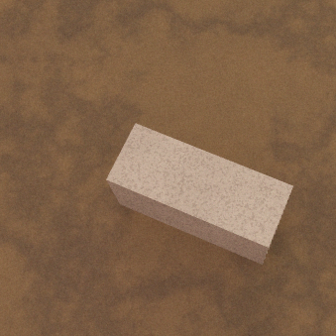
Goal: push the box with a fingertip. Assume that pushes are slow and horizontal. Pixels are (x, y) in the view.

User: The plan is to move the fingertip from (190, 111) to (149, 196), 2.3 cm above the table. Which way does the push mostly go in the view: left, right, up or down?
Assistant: down

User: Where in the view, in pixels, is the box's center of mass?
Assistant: (200, 195)

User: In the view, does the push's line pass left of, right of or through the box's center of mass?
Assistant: Left of it

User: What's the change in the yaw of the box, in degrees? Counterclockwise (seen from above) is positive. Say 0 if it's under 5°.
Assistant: 39
